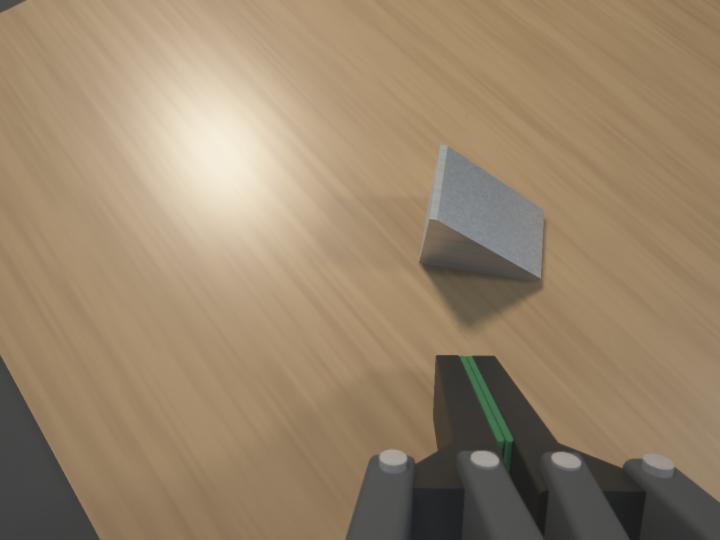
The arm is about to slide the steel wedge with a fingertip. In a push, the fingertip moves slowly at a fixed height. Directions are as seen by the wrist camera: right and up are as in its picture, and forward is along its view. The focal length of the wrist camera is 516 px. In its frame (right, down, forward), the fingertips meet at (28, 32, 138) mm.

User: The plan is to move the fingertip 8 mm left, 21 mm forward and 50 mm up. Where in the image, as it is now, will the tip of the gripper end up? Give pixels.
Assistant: (423, 211)

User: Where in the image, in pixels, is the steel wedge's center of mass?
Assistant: (471, 220)

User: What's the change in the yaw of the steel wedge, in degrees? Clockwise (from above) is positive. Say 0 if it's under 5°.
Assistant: 43

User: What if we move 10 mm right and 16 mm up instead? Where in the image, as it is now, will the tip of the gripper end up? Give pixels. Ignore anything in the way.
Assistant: (499, 327)
